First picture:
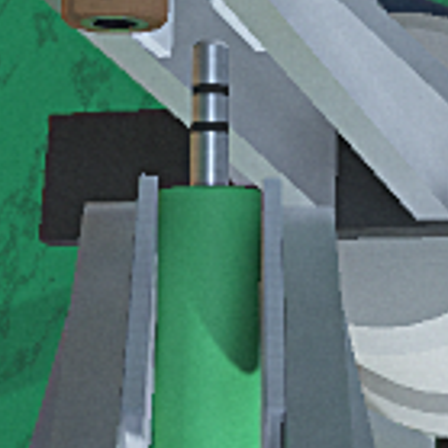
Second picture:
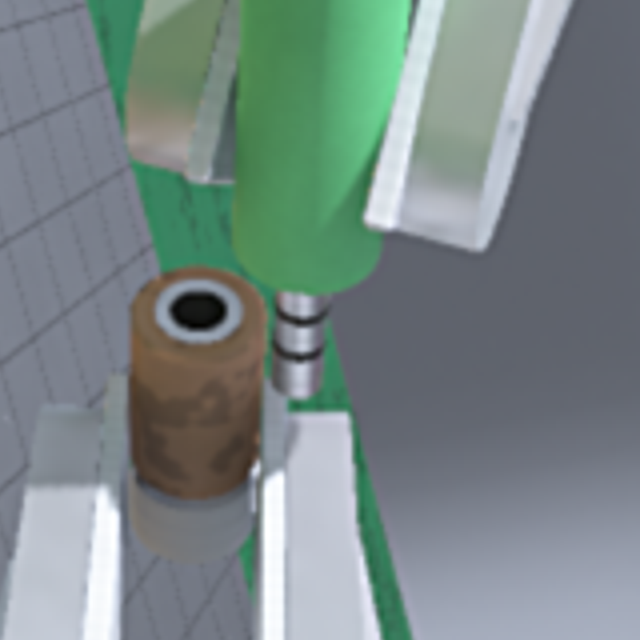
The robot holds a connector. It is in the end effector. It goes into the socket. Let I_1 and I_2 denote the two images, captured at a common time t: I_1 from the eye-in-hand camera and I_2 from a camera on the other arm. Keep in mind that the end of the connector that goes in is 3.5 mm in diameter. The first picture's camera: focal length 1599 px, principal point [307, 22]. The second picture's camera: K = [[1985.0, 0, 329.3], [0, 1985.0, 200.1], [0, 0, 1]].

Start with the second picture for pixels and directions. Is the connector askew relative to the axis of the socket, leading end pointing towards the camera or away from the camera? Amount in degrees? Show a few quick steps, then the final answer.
Leading end at [295, 383]
30 mm back along its center line: [322, 43]
If it were straight, that would be at [323, 32]
The difference has a component of 11.0 px towards the camera
At about 10.95 px/mm, that's 11.0 / 10.95 = 1.0 mm
Its back end leans asin(1.0 / 30) = 2° that way, so its leading end points away from the camera
So: 2° away
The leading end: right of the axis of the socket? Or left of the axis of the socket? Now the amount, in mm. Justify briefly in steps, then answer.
Leading end at [295, 383], socket at [198, 311]
Gap along the axis ≈ 0.6 mm
Pushed straight in, it lands at [295, 389]
Its miss has a component of 100.9 px right
Scale that way ≈ 14.57 px/mm
Offset = 100.9 / 14.57 = 6.9 mm
So: 6.9 mm right
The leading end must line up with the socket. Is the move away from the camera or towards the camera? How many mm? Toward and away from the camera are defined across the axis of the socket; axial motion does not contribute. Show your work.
The second picture: leading end at [295, 383], socket at [198, 311]
The first picture: leading end at [210, 42], socket at [114, 23]
Let g be the gap along the axis, d the offset away from the second picture's camera, and s the offset to the right in the second picture
s ≈ 6.9 mm
In the second picture it looks -4.7 mm out along the axis: 0.69 g + 0.72 d - 0.03 s = -4.7
In the first picture it looks 1.5 mm out along the axis: 0.97 g - 0.21 d - 0.08 s = 1.5
Solving: g = 0.6 mm, d = -6.8 mm
So: 6.8 mm away
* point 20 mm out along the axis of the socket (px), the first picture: [107, 244]
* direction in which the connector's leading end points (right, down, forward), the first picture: [0.00, -0.98, 0.20]
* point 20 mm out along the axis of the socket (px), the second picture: [204, 91]
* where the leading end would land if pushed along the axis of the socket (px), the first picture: [210, 35]
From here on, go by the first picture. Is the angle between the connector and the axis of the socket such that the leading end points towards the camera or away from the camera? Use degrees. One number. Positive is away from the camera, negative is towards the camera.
-2
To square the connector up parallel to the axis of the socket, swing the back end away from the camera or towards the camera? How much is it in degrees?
2° towards
